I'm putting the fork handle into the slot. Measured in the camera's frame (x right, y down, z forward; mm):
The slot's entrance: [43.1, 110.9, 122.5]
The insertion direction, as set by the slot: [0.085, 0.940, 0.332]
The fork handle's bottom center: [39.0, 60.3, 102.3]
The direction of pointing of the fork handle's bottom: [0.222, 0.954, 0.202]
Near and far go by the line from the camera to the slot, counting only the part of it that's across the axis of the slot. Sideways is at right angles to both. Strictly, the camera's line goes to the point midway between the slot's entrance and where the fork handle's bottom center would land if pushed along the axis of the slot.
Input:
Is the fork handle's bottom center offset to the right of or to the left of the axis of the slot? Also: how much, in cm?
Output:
Right, 0.1 cm
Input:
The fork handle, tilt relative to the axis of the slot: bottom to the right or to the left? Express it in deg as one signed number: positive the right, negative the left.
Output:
10
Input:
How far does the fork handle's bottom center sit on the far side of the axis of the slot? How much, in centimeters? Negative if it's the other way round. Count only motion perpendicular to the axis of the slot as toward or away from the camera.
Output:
-0.2
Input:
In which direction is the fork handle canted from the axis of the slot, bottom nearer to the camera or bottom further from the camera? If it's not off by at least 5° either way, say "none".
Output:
none
